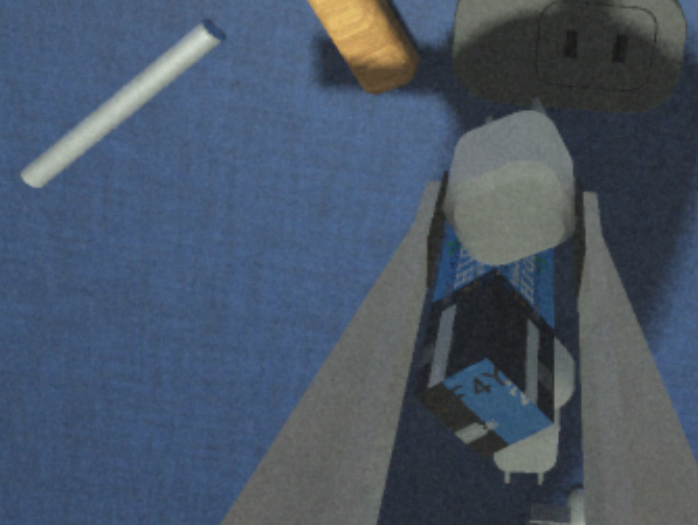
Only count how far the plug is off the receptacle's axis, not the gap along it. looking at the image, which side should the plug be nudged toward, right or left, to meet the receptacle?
right

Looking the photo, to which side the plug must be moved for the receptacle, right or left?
Right

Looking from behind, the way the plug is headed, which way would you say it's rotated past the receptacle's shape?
Counterclockwise.

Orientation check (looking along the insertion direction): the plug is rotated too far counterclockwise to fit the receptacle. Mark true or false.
True

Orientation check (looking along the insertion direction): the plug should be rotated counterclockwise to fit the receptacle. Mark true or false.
False

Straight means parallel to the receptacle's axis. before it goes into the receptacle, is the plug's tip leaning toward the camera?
no

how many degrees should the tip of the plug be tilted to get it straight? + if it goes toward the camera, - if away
+2°

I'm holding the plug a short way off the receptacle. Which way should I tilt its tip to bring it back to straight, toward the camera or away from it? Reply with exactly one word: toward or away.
toward

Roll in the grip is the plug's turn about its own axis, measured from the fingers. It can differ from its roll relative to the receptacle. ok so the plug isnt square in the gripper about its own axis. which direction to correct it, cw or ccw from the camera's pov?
cw

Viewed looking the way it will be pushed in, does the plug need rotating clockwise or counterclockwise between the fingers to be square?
clockwise

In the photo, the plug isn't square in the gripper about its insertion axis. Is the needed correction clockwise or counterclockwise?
Clockwise

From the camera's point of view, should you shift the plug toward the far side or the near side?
The near side
